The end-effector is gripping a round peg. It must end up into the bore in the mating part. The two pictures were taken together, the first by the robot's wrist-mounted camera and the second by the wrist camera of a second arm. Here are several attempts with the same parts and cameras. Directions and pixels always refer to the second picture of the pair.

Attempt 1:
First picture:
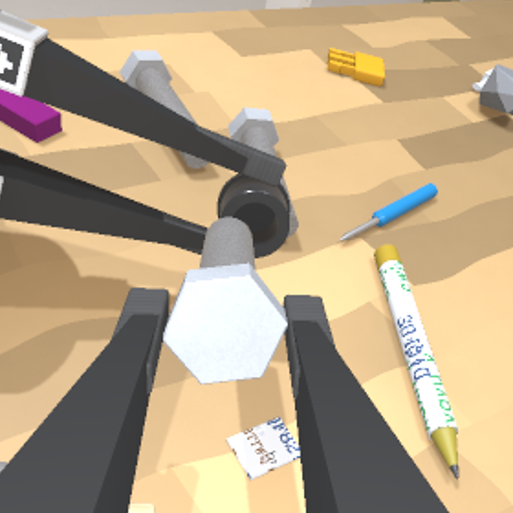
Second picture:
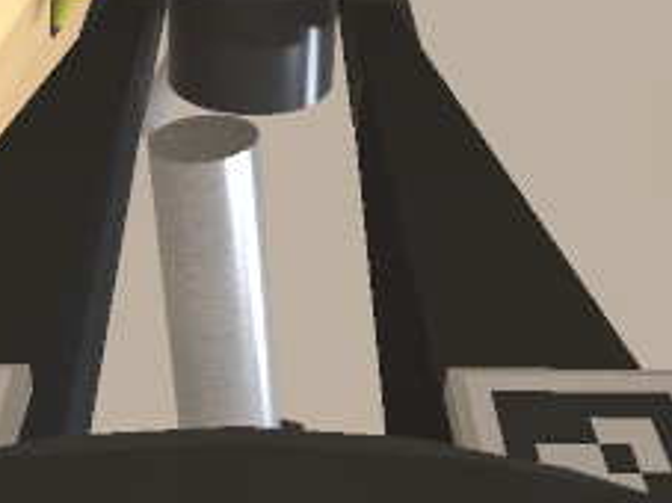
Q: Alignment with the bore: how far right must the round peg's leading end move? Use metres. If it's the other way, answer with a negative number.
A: 0.0070
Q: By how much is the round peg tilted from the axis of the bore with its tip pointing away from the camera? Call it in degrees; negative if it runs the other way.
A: 2
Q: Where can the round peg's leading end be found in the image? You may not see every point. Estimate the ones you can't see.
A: (203, 137)
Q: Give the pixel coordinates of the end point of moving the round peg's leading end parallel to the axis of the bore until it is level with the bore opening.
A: (203, 99)

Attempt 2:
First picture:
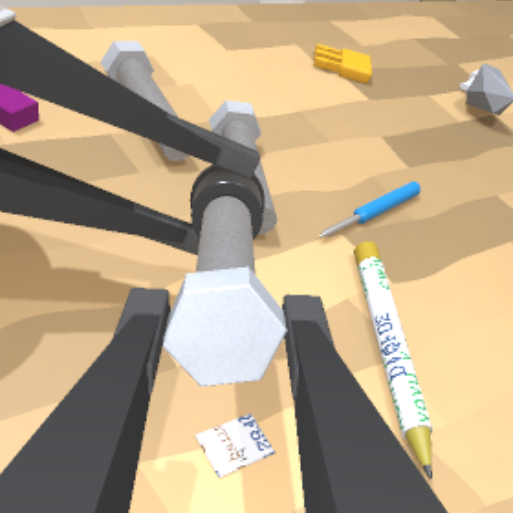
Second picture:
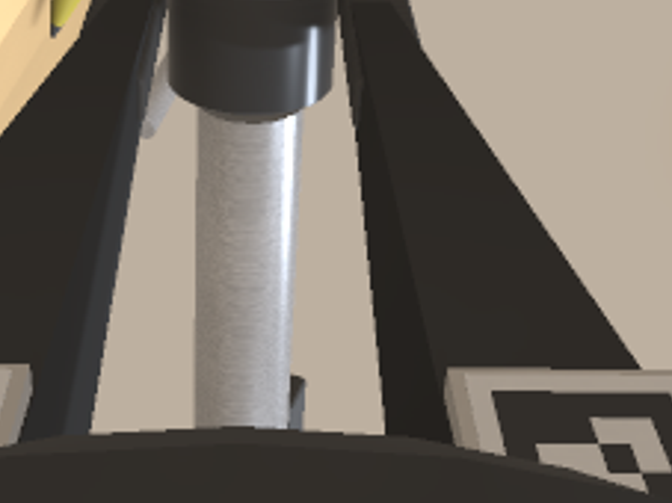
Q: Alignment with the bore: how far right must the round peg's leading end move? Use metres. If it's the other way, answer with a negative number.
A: -0.0001
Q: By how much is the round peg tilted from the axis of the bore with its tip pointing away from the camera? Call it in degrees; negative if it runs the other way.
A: 0
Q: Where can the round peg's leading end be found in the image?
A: (250, 99)
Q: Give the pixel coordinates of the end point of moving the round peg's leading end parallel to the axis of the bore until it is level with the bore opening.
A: (251, 80)

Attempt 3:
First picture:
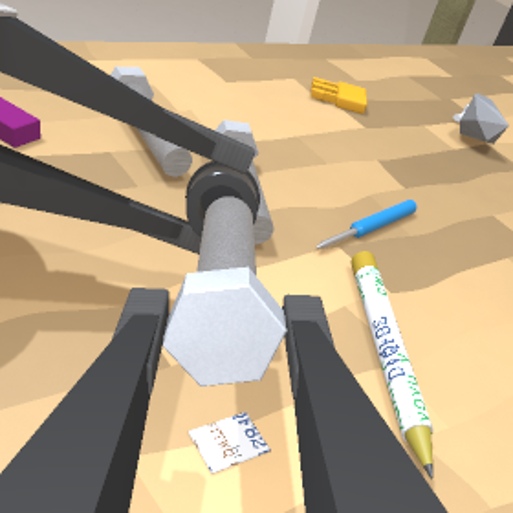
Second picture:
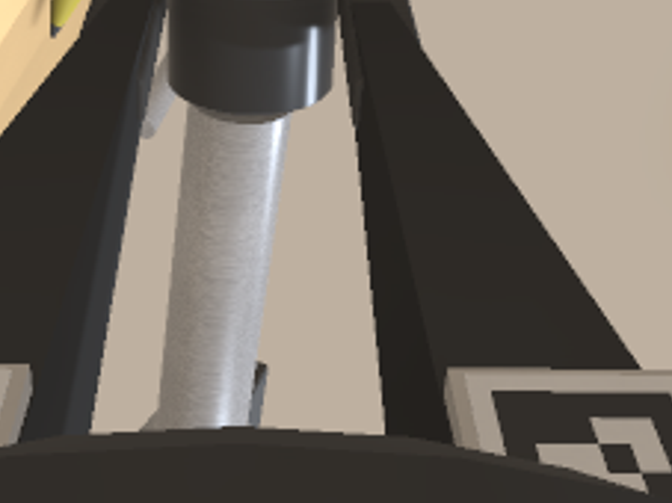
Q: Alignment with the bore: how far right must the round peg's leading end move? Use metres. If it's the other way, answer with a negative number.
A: 0.0014
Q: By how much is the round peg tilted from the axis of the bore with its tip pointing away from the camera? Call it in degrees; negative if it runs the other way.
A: -2
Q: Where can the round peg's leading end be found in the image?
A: (241, 98)
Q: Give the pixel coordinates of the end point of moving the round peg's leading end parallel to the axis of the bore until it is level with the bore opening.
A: (241, 71)

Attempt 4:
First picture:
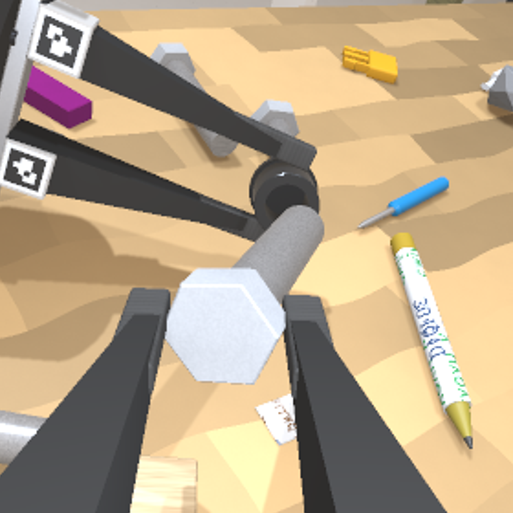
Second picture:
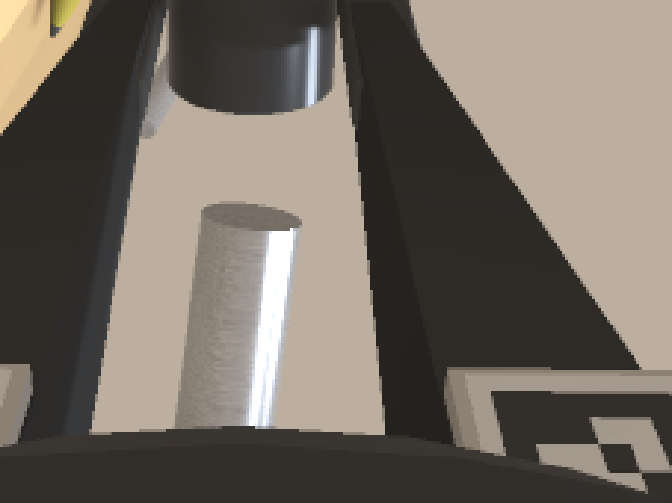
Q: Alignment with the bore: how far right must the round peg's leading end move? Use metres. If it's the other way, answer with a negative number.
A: -0.0010
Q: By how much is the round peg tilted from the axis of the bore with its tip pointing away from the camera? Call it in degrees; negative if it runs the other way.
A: 17
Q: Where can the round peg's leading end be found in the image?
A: (252, 216)
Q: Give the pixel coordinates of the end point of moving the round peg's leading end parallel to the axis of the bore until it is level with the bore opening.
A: (257, 73)
